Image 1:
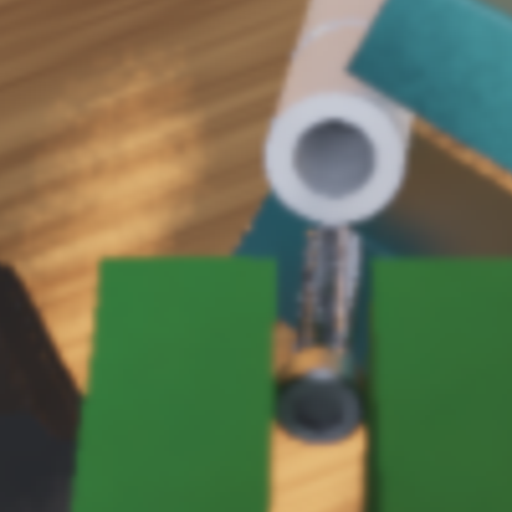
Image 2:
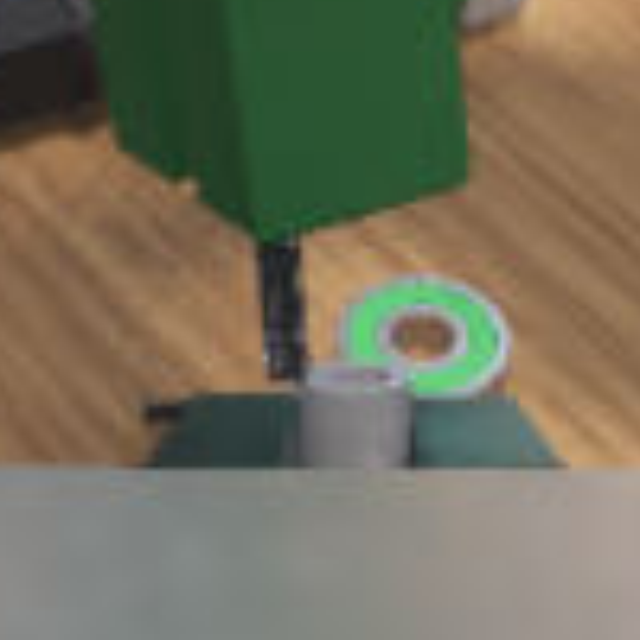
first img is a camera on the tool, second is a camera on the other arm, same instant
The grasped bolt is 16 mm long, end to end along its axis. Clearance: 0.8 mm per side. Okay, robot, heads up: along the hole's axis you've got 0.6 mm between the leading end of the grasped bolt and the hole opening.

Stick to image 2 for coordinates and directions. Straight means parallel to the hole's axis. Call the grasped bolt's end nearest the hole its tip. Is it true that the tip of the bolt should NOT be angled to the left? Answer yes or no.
no
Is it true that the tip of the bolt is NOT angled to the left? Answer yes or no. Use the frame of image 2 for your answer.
yes
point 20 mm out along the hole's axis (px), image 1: (294, 323)
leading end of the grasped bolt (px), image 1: (333, 244)
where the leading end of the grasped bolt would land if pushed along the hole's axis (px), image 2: (289, 385)
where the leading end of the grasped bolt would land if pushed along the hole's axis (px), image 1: (334, 240)
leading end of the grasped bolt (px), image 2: (289, 376)
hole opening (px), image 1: (334, 158)
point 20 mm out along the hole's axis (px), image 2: (356, 62)
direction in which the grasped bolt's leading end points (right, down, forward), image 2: [0.07, 0.92, 0.39]
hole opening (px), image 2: (354, 375)
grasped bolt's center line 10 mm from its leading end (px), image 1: (324, 345)
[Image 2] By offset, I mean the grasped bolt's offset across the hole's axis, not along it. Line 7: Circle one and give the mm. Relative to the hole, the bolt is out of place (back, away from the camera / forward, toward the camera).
Forward, toward the camera, 2.3 mm
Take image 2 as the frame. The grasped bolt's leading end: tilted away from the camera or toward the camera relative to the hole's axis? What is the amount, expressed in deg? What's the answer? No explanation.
5.5° away
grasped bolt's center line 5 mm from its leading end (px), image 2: (282, 301)
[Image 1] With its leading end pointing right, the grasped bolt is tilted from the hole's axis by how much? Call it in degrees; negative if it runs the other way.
-3.9
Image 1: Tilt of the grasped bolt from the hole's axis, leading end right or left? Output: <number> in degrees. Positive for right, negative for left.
-3.9
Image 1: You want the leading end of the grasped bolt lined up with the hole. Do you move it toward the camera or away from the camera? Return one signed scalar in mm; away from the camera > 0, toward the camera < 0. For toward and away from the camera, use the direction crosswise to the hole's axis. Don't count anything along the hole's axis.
-4.6
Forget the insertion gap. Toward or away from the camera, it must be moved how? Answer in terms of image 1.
Toward the camera
